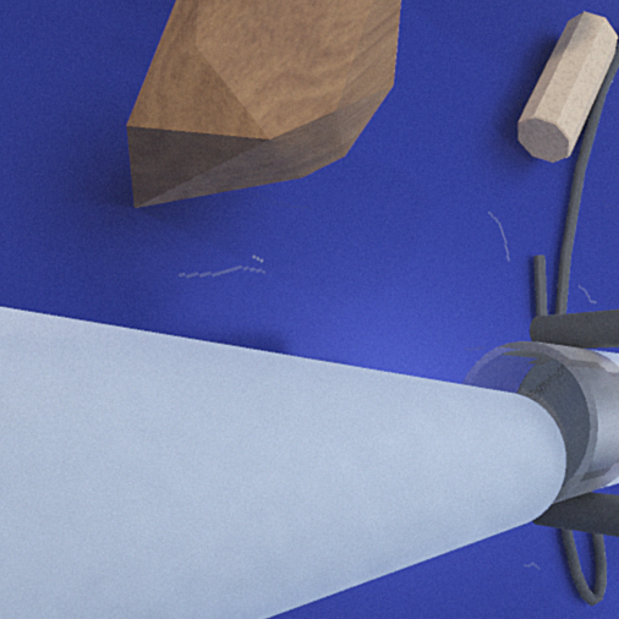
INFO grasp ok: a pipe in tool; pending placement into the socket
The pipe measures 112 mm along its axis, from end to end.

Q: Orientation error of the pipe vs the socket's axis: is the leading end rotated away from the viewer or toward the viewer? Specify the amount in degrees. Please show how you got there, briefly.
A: If it were straight, the pipe would be seen about 32° from end-on
It's seen about 22° from end-on
Its rear end leans 32 - 22 = 10° toward the viewer, so its leading end points away from the viewer
So: away, 10°
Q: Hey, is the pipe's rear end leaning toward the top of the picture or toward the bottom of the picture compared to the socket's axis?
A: up
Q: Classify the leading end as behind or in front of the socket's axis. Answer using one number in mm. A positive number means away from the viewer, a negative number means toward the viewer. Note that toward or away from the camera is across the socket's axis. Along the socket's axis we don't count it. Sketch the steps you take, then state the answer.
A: Leading end at [501, 459], socket at [521, 424]
Gap along the axis ≈ 2.8 mm
Pushed straight in, it lands at [509, 458]
Its miss has a component of 16.1 px away from the viewer
Scale that way ≈ 4.75 px/mm
Offset = 16.1 / 4.75 = 3.4 mm
So: 3.4
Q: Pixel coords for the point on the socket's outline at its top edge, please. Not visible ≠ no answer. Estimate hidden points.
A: [512, 350]
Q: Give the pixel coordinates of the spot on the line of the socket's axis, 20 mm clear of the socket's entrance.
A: [456, 429]
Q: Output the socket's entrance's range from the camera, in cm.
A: 12.3 cm
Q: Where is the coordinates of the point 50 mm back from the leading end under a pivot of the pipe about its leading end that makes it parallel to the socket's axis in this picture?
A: [267, 497]
